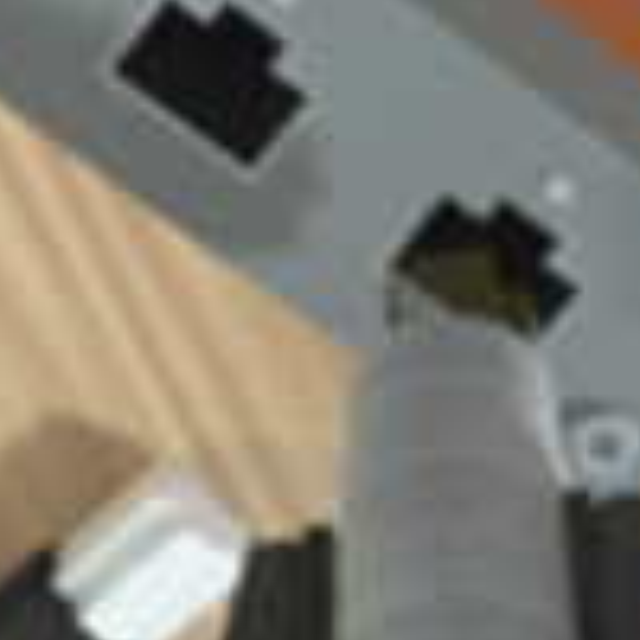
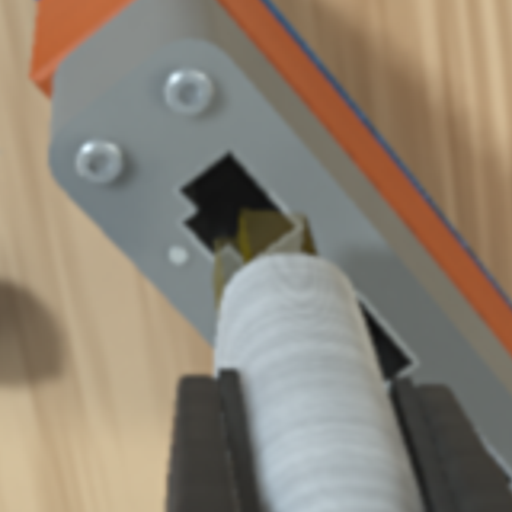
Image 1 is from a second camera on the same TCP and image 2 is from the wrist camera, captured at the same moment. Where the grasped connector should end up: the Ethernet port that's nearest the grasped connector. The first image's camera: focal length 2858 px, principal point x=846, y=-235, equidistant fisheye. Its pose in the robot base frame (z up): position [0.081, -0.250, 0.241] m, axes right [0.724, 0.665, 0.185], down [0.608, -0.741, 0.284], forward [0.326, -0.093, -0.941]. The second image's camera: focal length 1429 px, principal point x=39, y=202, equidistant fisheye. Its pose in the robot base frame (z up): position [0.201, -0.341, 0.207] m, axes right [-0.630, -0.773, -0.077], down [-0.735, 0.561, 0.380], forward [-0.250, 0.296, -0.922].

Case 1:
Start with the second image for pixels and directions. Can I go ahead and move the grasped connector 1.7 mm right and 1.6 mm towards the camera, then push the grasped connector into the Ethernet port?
Not yet. That move goes the wrong way. Roll the grasped connector 44.0° counterclockwise, as seen from its back end. Shift the grasped connector 1.7 mm left and 1.6 mm towards the camera. Then guide it straight in.
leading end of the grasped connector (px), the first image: x=451, y=331
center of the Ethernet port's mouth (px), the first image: x=483, y=277
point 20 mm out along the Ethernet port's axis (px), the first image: x=488, y=407
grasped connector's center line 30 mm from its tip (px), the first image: x=459, y=563
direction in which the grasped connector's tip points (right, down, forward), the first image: [-0.14, -0.26, 0.96]
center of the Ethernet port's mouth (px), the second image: x=238, y=208
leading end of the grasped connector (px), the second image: x=267, y=261
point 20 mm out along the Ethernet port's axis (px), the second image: x=257, y=297
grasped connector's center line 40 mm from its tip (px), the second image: x=318, y=488
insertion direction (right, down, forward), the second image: [0.03, -0.43, 0.90]
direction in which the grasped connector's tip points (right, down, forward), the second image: [0.04, -0.41, 0.91]
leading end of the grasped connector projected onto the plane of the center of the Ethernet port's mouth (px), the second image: x=256, y=218
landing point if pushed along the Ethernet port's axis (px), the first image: x=450, y=268
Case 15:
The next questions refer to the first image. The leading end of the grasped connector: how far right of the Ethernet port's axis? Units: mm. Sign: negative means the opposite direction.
-2.3
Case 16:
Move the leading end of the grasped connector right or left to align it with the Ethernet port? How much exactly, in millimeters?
right, 2.3 mm
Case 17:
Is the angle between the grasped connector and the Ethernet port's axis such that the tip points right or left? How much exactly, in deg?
left, 0.5°
